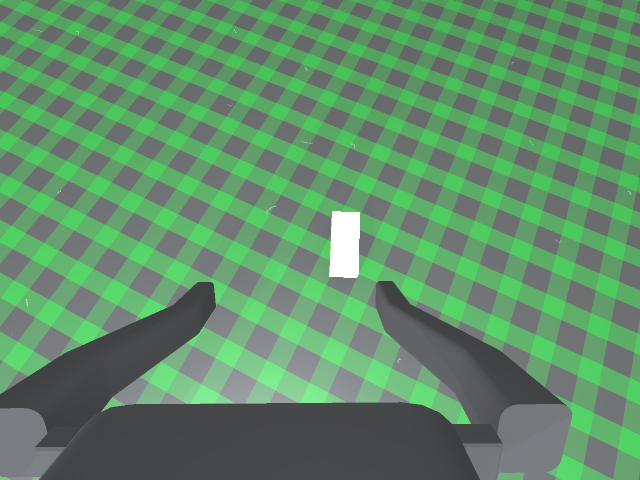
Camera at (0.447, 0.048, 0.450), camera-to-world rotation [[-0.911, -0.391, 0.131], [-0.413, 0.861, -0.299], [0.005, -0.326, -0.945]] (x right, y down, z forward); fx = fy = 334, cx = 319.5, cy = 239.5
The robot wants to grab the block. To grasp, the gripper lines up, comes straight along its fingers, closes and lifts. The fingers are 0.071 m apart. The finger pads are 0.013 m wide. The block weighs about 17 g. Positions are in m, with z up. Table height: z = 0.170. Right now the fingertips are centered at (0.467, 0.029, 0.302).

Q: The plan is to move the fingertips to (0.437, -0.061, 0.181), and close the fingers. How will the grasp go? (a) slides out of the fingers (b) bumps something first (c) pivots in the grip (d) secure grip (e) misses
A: b

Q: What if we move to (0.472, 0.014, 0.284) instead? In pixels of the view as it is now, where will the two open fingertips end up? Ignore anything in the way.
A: (232, 269) and (372, 268)

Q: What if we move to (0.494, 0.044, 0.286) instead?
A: (159, 305) and (306, 304)

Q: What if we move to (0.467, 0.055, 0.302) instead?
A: (183, 351) and (353, 350)

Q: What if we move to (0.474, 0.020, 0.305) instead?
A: (209, 269) and (369, 268)

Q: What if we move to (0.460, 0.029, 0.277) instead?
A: (241, 309) and (380, 308)

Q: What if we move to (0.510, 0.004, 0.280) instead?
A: (180, 227) and (311, 226)

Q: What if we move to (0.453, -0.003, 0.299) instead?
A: (275, 246) and (425, 245)

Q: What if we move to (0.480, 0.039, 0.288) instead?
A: (188, 307) and (337, 306)
